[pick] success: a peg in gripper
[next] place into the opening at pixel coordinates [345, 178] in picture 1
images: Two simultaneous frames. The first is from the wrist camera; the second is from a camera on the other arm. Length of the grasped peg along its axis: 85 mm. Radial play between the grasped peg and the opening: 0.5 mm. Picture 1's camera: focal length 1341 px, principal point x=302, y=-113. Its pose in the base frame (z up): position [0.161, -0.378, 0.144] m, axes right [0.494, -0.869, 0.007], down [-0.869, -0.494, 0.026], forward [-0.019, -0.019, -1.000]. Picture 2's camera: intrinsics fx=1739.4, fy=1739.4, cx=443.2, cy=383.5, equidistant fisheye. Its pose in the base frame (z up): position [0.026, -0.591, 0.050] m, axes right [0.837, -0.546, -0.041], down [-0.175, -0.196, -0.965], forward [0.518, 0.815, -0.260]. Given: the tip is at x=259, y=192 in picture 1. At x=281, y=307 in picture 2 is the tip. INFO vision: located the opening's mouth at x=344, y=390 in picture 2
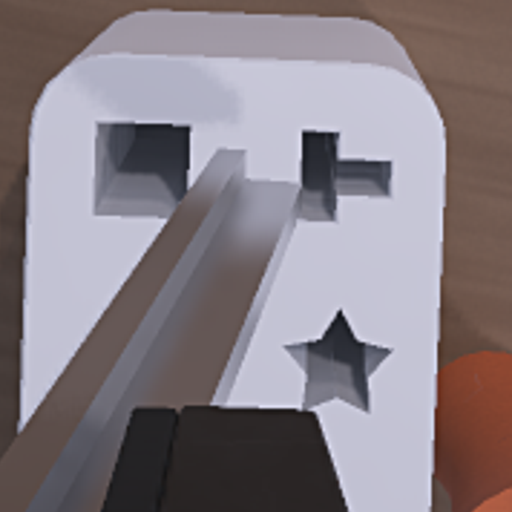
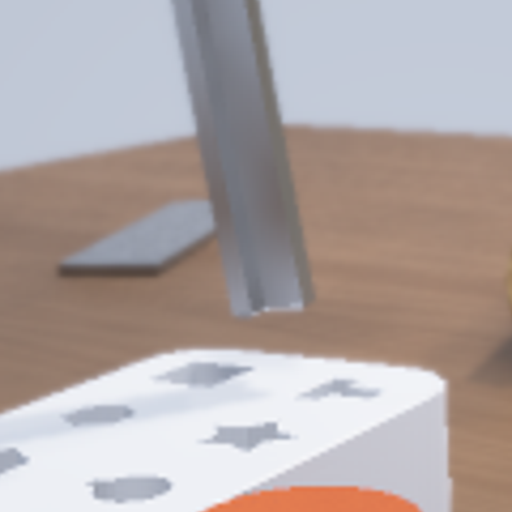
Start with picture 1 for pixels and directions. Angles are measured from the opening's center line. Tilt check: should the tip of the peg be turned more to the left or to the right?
left
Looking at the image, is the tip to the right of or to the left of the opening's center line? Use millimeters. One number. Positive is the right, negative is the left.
-9.6
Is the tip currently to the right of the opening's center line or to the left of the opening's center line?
left
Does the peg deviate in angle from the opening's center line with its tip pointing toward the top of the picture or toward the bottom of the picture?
up
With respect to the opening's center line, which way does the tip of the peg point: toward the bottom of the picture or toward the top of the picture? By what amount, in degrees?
up, 2.4°
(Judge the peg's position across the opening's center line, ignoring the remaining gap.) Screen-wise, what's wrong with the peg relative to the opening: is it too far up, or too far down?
It's too far up on the screen.
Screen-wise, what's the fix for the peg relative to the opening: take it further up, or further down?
Take it further down on the screen.
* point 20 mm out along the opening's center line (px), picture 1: x=353, y=226
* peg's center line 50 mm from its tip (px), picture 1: x=152, y=401
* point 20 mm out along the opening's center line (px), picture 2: x=336, y=238
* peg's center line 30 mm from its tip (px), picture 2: x=238, y=83
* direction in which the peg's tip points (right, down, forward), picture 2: [0.17, 0.96, 0.24]
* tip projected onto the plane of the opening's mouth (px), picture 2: x=286, y=382
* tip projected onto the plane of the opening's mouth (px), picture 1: x=262, y=169
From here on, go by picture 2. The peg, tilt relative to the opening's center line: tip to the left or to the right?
right
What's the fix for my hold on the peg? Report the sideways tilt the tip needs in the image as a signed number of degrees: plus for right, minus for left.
-7.4°
